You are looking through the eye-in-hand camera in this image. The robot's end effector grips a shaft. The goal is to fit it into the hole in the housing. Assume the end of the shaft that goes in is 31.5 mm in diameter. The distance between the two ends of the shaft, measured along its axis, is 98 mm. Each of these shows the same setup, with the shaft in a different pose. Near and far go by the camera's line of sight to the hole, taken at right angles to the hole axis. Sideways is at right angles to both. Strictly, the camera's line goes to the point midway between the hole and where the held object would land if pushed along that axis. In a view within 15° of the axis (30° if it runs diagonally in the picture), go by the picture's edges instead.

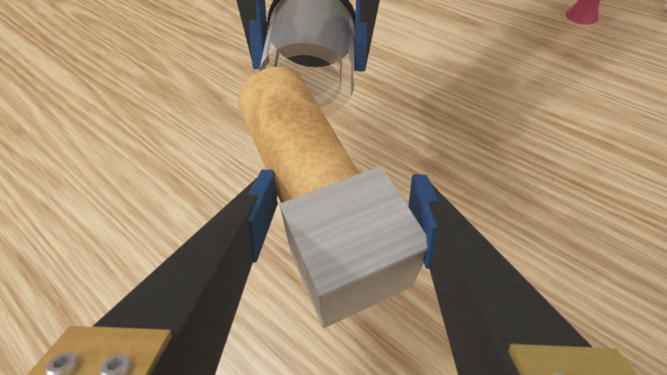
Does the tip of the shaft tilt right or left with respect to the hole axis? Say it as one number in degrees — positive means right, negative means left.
-26
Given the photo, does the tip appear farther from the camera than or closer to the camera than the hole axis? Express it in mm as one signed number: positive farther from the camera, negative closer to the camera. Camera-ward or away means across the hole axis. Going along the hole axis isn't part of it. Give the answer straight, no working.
4.3
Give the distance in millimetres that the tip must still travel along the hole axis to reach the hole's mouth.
7.1 mm

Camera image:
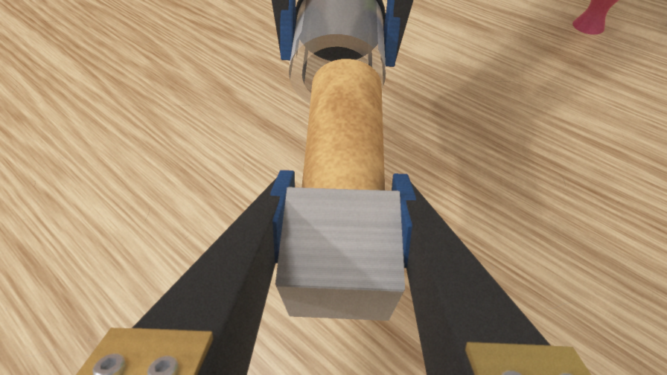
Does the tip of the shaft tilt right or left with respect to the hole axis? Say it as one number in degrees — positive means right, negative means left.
0
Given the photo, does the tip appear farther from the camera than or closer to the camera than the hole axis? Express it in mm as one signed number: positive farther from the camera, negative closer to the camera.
3.1
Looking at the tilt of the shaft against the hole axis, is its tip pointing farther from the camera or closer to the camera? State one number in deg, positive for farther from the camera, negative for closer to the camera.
-2
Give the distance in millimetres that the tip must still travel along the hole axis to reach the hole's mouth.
2.9 mm

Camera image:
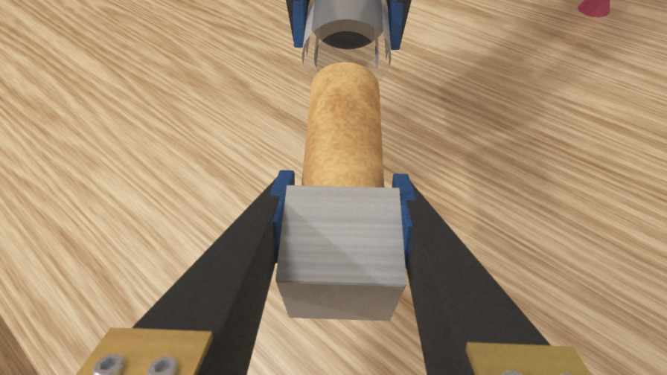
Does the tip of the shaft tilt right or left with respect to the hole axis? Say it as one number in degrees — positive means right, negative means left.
0
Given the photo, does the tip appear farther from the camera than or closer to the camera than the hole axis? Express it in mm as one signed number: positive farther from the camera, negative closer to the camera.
0.1
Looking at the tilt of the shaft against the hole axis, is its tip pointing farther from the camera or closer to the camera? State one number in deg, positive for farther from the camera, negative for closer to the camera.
0
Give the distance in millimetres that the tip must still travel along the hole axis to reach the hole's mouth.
21.6 mm

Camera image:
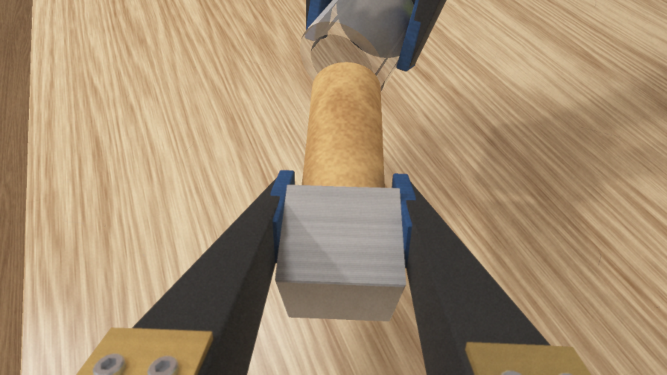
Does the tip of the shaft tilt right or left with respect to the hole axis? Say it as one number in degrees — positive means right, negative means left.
-22
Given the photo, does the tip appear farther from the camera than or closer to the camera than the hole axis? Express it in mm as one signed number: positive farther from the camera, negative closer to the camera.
2.8
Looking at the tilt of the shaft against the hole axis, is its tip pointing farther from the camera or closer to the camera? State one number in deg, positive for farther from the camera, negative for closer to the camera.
13
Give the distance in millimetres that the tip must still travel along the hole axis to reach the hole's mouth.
7.2 mm

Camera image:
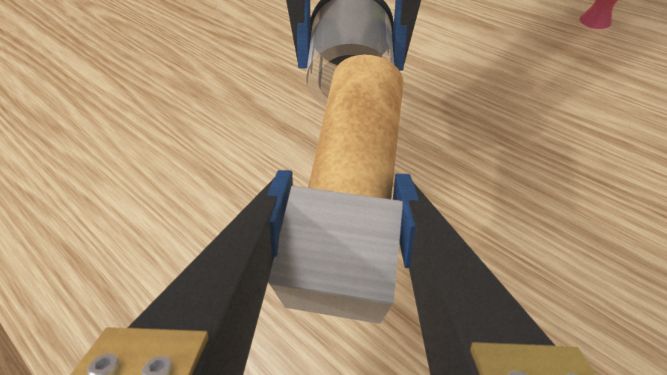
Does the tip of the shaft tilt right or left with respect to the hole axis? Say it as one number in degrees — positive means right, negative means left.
7
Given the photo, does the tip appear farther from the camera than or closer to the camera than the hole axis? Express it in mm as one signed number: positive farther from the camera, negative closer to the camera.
-12.0
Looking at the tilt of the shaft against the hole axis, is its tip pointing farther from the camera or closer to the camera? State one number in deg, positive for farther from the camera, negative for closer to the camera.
-6
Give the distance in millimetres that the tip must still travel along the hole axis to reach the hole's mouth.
14.3 mm

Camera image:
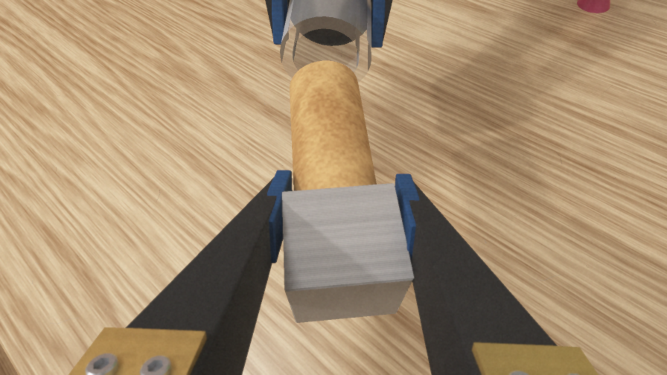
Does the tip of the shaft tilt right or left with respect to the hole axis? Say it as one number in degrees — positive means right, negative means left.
-8
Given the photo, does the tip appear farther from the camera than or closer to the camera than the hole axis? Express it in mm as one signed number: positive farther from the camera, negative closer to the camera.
2.4
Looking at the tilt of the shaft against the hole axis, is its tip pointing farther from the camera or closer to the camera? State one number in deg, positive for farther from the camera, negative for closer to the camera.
1
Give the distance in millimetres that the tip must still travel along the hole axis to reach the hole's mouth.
18.2 mm

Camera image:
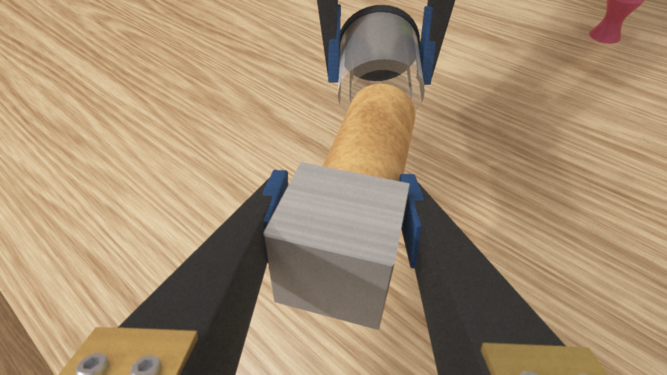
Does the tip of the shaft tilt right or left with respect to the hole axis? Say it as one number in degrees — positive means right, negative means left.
11
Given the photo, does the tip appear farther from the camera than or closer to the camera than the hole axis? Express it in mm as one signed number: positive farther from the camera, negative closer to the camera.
-2.2
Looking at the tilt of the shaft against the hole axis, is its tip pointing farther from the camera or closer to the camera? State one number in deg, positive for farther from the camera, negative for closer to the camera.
13
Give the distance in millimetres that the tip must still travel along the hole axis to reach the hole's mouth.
15.5 mm

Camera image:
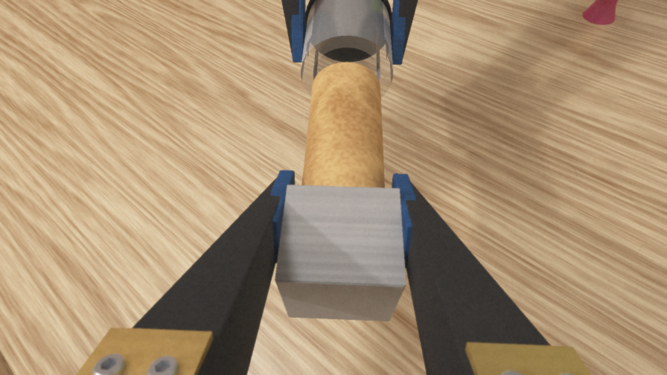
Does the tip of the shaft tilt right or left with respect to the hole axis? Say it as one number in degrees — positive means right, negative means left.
0
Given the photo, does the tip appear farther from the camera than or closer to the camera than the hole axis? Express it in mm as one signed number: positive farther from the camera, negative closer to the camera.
0.0
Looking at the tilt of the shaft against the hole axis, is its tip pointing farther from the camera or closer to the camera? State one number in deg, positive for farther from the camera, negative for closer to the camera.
0
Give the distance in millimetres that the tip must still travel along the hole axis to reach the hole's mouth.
9.8 mm
